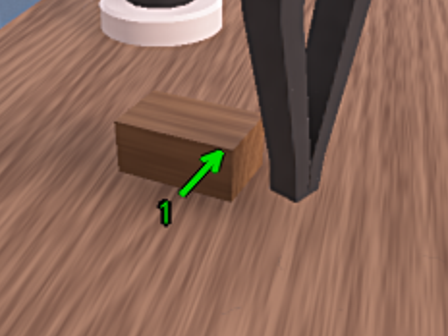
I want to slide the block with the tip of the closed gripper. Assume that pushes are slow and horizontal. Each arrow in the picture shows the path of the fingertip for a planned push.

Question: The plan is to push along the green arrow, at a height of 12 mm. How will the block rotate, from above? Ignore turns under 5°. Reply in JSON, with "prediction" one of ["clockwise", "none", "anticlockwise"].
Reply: {"prediction": "anticlockwise"}
